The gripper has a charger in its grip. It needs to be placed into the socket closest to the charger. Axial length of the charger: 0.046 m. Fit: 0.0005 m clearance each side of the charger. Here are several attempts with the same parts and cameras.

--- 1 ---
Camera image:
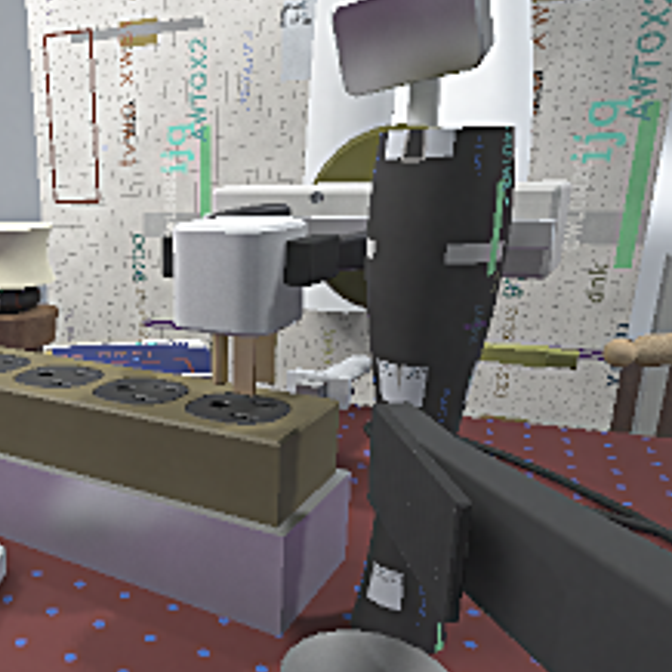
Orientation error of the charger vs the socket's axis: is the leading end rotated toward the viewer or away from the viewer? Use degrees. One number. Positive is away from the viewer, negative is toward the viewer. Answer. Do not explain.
0
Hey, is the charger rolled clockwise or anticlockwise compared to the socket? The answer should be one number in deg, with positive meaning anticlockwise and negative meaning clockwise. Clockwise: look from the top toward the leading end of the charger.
0

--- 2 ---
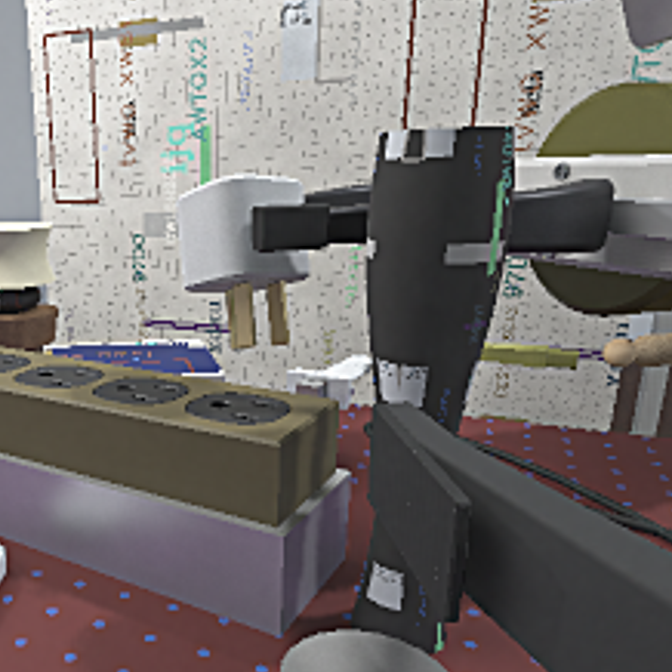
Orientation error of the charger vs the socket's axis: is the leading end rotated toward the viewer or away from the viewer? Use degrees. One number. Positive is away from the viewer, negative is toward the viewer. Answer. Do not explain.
-15
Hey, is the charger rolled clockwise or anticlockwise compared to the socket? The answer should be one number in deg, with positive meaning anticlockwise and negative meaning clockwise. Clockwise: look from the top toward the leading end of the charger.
-21

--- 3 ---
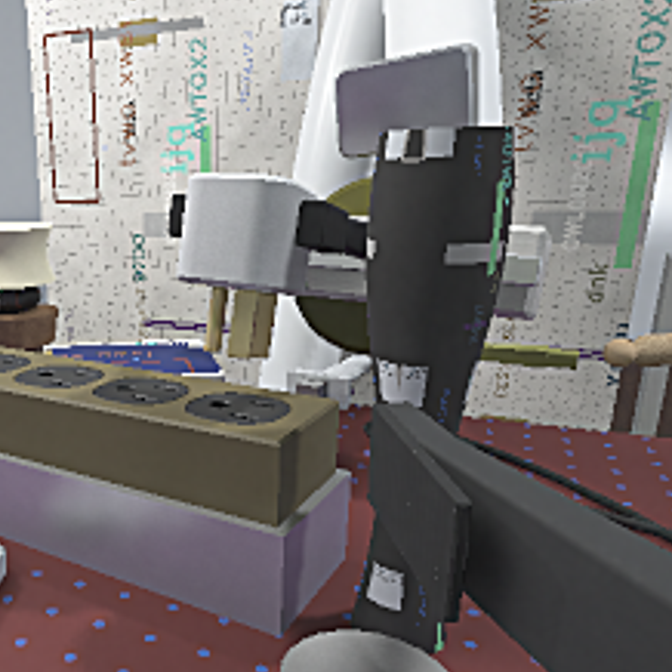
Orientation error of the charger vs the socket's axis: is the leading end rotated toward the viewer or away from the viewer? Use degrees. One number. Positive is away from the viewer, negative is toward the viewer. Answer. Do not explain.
-10
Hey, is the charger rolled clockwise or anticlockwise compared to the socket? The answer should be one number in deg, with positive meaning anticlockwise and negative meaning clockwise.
2
